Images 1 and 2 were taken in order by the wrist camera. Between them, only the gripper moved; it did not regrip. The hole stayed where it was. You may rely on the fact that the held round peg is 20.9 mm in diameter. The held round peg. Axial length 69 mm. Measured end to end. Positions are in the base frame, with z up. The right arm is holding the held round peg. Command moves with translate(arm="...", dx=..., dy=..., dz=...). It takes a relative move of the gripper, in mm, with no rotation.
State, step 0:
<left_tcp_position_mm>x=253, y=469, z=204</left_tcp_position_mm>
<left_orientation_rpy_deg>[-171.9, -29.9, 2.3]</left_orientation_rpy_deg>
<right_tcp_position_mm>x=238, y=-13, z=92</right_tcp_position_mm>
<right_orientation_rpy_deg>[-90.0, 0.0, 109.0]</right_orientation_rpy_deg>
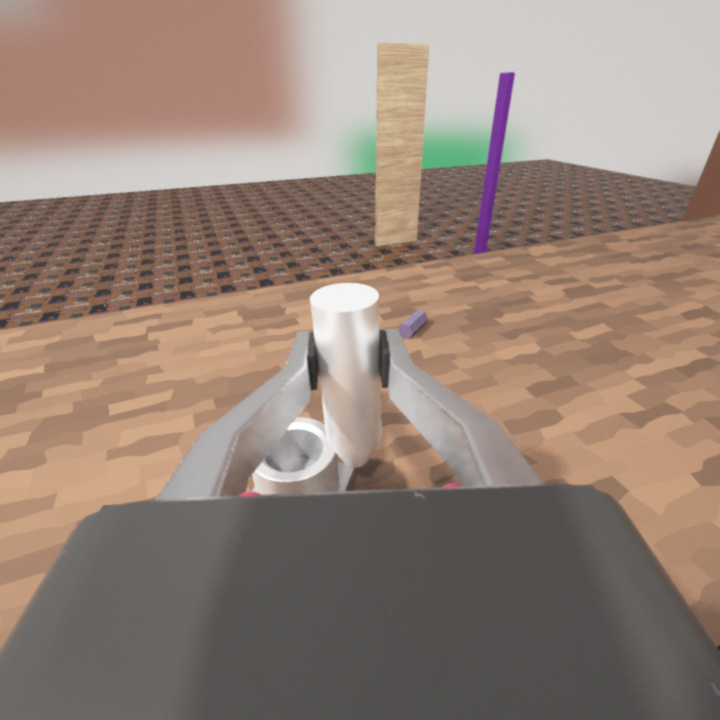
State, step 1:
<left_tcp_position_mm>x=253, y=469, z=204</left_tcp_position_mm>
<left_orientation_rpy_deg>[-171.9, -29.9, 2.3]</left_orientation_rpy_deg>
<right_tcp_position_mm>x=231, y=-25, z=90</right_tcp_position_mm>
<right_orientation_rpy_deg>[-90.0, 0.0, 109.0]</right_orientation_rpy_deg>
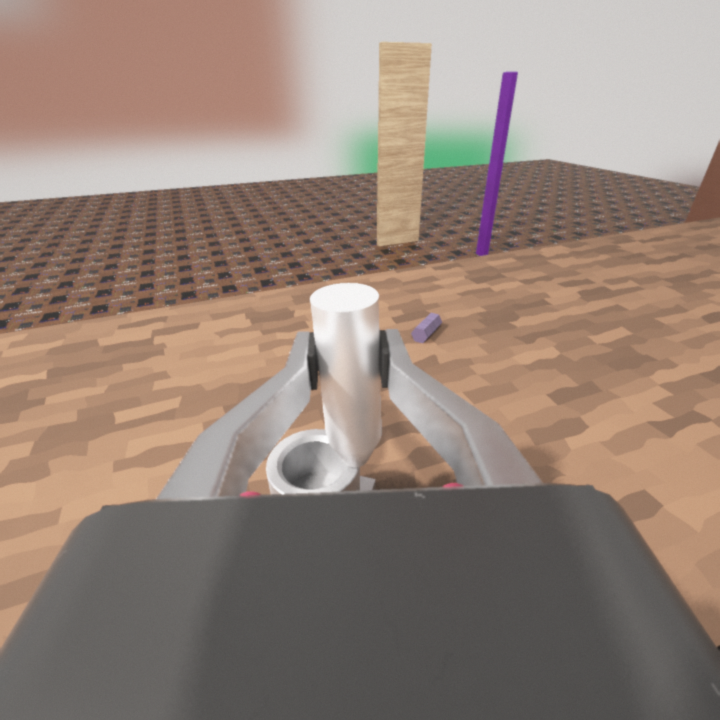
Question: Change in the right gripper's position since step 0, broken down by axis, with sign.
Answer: x=-7, y=-12, z=-2
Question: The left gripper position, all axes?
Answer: x=253, y=469, z=204
